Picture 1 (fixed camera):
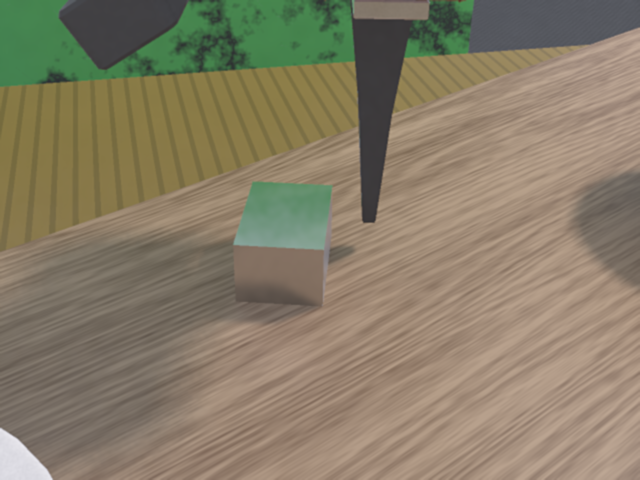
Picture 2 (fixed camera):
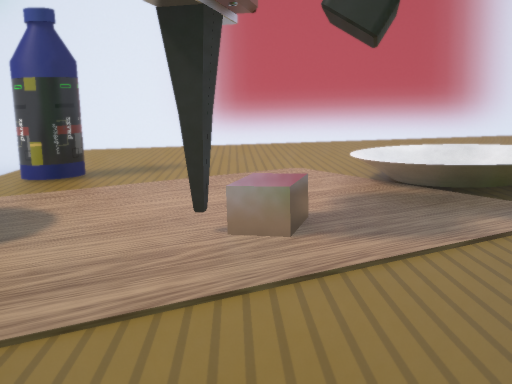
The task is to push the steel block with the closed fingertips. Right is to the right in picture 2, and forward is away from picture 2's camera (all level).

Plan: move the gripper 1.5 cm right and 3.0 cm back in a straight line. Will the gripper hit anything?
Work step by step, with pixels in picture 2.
Path of the gripper's tip: (200, 211) to (225, 222)
Height above the table: 1.2 cm to 1.2 cm
Nothing is in the way.
Answer: No.
